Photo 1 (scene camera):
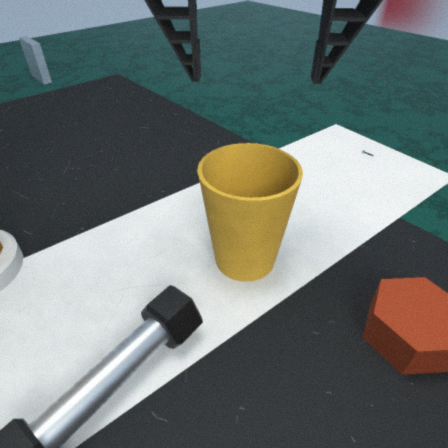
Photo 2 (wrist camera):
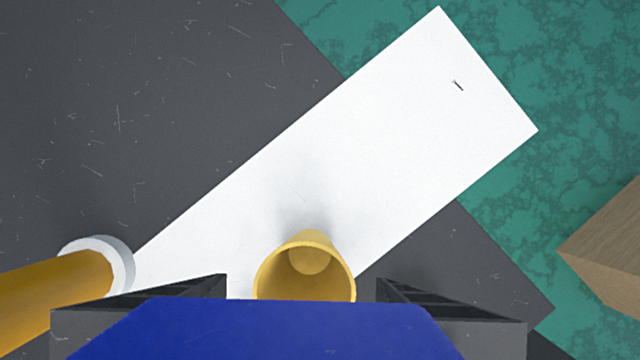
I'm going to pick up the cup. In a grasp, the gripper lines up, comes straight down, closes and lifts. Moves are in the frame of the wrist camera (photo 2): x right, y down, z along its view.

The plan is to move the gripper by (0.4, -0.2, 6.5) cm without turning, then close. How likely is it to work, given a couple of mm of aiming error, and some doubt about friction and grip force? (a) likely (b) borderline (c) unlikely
c
